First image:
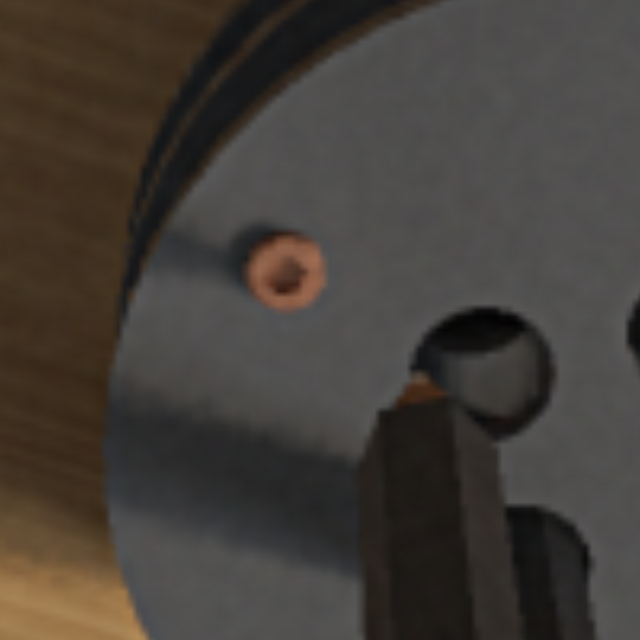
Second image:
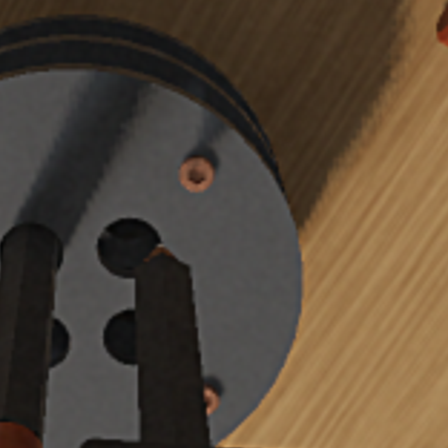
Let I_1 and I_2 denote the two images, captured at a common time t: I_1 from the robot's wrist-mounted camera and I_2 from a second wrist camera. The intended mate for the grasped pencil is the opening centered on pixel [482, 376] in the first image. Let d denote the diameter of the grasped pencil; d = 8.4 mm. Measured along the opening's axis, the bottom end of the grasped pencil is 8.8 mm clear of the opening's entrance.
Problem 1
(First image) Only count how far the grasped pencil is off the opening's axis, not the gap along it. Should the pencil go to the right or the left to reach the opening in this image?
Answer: The right

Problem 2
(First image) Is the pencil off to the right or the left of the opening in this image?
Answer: The left

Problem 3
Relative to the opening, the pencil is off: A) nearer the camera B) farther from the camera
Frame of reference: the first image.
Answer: A

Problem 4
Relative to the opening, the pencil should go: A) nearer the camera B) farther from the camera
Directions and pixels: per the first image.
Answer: B

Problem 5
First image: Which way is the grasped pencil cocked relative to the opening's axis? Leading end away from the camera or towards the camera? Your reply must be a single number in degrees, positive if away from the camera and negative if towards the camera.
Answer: 0
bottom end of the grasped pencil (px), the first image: [419, 379]
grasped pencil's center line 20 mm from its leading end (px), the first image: [431, 519]
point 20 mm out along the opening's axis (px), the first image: [500, 508]
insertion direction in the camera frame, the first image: [-0.01, -0.51, 0.86]
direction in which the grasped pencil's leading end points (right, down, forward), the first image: [-0.01, -0.51, 0.86]
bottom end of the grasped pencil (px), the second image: [160, 246]
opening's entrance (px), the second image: [129, 248]
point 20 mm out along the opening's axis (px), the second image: [131, 307]
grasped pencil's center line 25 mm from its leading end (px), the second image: [166, 326]
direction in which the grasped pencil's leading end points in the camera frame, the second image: [-0.01, -0.51, 0.86]
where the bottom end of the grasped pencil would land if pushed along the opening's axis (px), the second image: [158, 223]
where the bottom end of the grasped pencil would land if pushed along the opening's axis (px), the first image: [414, 325]

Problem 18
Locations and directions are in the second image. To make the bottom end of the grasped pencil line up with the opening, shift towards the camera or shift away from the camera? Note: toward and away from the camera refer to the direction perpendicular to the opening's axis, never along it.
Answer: away

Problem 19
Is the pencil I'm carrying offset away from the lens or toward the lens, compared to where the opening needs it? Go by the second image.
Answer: It's offset toward the lens.
